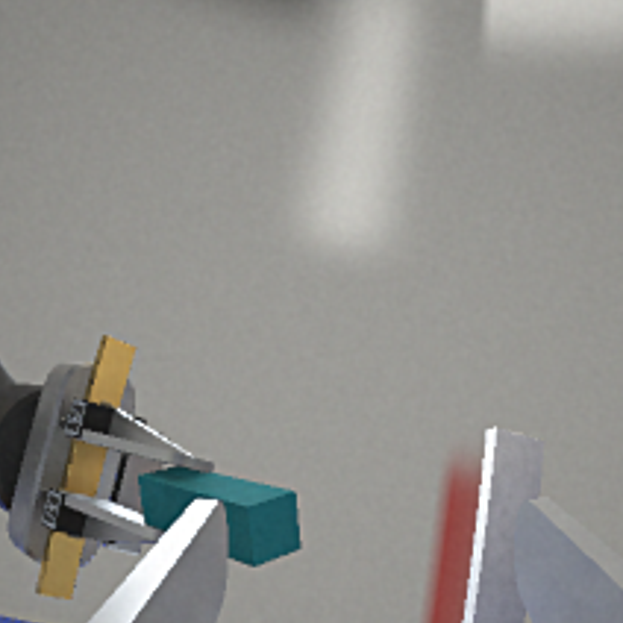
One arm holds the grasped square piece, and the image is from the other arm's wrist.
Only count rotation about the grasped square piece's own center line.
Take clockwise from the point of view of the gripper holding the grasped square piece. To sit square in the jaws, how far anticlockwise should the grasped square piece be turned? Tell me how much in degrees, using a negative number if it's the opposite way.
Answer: 25.2

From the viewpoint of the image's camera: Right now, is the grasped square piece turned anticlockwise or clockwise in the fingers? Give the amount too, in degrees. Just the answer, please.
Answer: anticlockwise, 25.2°

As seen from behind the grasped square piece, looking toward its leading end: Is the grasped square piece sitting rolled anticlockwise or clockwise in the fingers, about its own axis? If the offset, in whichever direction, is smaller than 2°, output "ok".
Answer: clockwise
